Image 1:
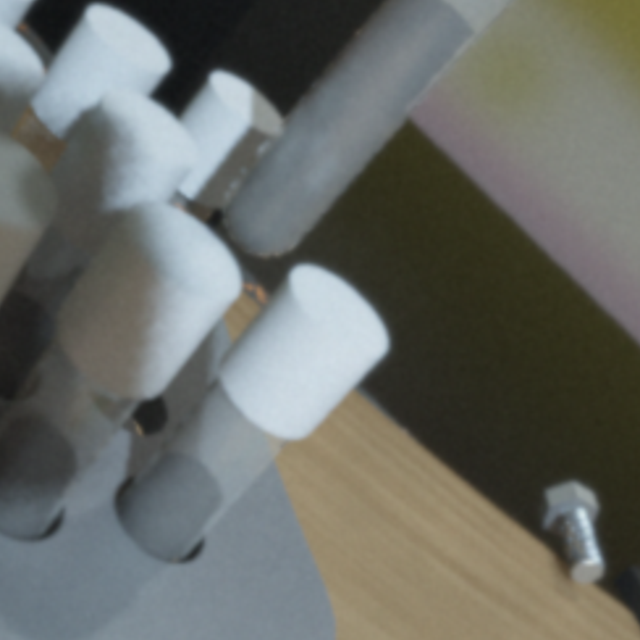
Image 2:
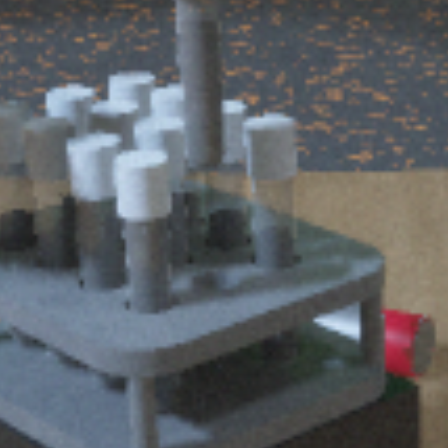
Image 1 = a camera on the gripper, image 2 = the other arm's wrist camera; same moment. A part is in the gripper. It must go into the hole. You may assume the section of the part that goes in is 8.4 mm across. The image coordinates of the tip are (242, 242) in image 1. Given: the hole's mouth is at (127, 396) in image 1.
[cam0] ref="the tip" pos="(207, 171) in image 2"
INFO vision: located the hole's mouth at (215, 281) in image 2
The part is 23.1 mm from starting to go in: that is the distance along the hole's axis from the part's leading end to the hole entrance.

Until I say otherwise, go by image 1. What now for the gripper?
It's lined up and straight, so push it straight in.
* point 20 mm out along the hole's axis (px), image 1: (228, 266)
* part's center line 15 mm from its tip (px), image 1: (338, 126)
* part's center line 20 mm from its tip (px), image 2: (201, 73)
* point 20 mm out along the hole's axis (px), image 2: (210, 187)
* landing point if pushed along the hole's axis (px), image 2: (213, 280)
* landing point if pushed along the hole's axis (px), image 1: (123, 396)
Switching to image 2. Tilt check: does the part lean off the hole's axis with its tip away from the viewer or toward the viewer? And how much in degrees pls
0°
